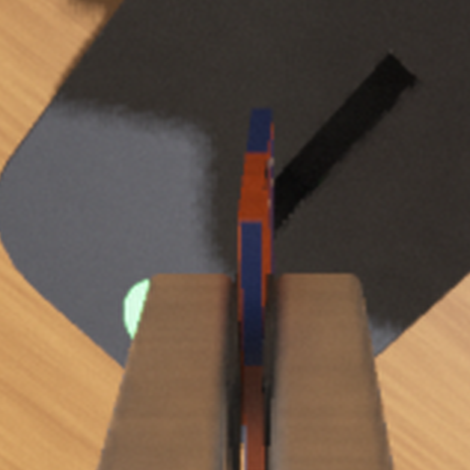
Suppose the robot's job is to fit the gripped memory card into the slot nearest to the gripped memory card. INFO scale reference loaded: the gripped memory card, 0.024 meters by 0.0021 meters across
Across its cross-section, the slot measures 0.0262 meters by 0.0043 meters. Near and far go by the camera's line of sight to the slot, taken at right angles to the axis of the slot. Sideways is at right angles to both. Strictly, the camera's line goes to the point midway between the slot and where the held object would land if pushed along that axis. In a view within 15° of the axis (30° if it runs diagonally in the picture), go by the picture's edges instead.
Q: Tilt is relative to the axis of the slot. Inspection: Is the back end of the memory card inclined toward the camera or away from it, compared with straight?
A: The back end is inclined 16° toward the camera.
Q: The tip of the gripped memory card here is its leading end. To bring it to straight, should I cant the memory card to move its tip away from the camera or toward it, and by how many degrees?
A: Tip toward the camera, 16°
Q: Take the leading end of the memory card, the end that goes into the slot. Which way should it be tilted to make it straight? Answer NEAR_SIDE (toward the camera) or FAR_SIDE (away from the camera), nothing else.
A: NEAR_SIDE
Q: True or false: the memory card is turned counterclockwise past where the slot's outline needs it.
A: True
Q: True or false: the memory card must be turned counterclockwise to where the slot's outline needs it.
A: False
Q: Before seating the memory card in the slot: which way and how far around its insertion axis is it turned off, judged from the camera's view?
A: counterclockwise 40°
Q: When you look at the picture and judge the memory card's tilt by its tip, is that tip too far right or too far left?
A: The tip is too far left.
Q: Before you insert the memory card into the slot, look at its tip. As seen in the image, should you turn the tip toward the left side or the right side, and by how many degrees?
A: The right side, 12 degrees
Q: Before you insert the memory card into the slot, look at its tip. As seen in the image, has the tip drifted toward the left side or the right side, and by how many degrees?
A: The left side, 12 degrees
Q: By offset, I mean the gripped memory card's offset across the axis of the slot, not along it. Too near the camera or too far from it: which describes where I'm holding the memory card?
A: Too far from it.
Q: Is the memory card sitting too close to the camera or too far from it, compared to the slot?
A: Too far
